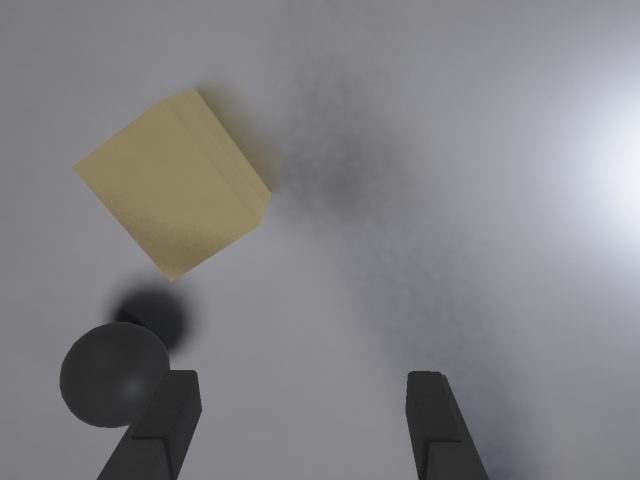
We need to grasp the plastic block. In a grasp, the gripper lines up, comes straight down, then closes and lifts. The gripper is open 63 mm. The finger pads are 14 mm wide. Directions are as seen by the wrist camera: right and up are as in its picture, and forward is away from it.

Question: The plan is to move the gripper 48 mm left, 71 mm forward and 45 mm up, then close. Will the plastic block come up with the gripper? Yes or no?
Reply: No

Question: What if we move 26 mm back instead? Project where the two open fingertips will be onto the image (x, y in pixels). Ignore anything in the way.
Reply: (174, 423) and (425, 425)

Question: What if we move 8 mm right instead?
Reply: (226, 391) and (432, 393)

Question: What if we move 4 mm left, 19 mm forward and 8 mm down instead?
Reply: (202, 396) and (384, 397)

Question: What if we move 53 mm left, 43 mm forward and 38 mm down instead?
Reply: (94, 451) and (252, 453)
